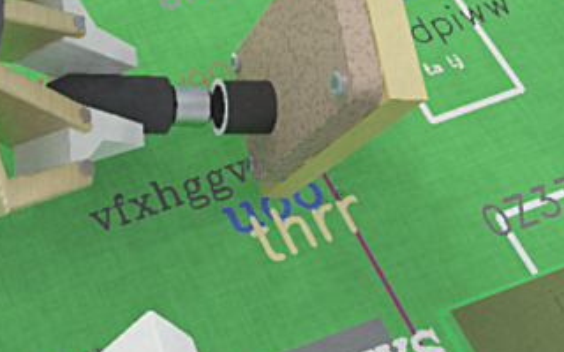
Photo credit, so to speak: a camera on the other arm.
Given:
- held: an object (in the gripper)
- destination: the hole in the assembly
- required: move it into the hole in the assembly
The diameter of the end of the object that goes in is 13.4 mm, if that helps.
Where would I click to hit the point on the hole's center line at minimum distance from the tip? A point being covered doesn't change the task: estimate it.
x=212, y=106
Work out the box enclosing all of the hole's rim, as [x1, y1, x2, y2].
[211, 84, 225, 129]
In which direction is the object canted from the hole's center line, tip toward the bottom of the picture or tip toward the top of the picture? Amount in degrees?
down, 1.1 degrees
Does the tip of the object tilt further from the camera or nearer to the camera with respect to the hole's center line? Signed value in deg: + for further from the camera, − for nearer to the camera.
3.0
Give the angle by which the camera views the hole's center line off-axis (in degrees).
72.9 degrees
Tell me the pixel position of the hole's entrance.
x=218, y=106
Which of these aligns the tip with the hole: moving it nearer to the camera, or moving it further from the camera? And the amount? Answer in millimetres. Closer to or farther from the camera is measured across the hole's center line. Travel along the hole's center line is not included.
nearer, 3.5 mm
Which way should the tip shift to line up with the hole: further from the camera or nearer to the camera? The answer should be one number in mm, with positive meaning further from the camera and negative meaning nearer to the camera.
-3.5
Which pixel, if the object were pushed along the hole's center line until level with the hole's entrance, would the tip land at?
x=214, y=106
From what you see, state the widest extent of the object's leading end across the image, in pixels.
30 px
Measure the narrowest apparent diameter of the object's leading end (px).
10 px
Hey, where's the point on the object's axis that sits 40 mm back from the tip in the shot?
x=82, y=103
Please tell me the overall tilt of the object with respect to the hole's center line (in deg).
3.2 degrees
